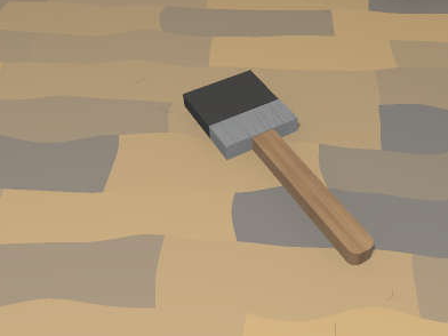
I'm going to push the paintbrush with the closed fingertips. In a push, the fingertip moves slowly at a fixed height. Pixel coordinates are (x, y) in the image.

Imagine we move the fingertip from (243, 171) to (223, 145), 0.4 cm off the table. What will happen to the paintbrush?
It slides, and turns clockwise by about 10° (seen from above).

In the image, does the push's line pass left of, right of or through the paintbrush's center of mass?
Left of it

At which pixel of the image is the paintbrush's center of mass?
(263, 139)

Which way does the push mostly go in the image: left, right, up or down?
up
